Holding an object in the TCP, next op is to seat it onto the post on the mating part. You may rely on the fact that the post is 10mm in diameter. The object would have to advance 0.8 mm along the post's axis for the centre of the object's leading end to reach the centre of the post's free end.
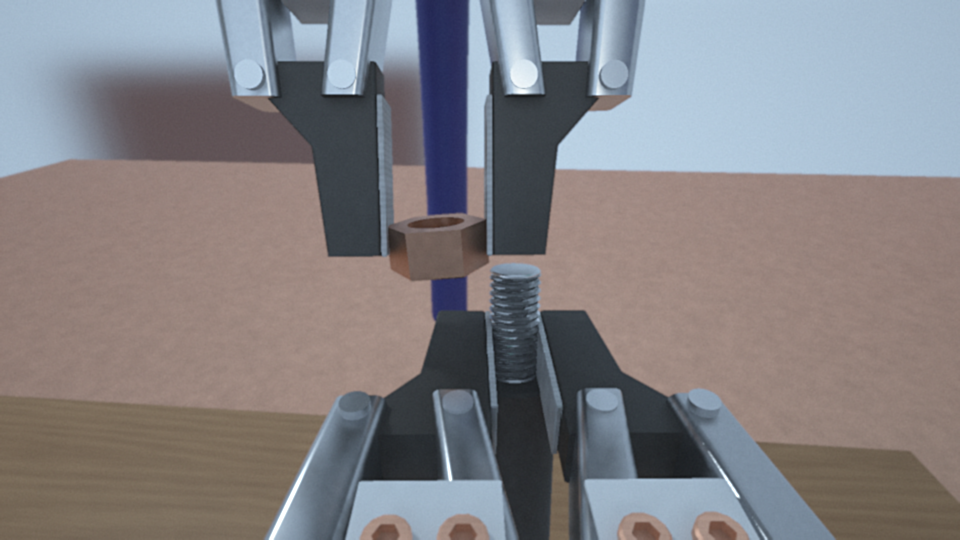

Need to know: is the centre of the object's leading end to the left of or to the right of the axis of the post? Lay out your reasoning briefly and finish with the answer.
Leading end at (440, 267), post at (515, 268)
Gap along the axis ≈ 0.8 mm
Pushed straight on, it lands at (440, 271)
Its miss has a component of 75.2 px to the left
Scale that way ≈ 5.29 px/mm
Offset = 75.2 / 5.29 = 14.2 mm
=> Left

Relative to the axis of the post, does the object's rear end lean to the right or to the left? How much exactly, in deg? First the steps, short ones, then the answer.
Leading end at (440, 267)
10 mm back along its center line: (435, 214)
If it were straight, that would be at (439, 214)
The difference has a component of 3.8 px to the left
At about 5.5 px/mm, that's 3.8 / 5.5 = 0.7 mm
Its rear end leans asin(0.7 / 10) = 4° that way, so its leading end points to the right
=> Left, 4°

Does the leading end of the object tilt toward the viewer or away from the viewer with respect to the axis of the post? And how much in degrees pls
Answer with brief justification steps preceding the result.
If it were straight, the object would be seen about 76° from end-on
It's seen about 74° from end-on
Its rear end leans 76 - 74 = 2° toward the viewer, so its leading end points away from the viewer
=> Away, 2°

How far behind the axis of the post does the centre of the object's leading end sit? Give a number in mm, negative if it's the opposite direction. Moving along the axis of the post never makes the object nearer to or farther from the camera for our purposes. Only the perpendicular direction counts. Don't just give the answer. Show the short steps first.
Leading end at (440, 267), post at (515, 268)
Gap along the axis ≈ 0.8 mm
Pushed straight on, it lands at (440, 271)
Its miss has a component of 2.4 px toward the viewer
Scale that way ≈ 1.35 px/mm
Offset = 2.4 / 1.35 = 1.8 mm
=> -1.8
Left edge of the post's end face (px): (490, 268)
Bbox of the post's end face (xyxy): [490, 262, 540, 275]
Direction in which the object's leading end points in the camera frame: [0.07, 0.96, 0.28]
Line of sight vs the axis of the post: 75°
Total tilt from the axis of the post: 4°
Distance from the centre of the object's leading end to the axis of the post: 14.3 mm
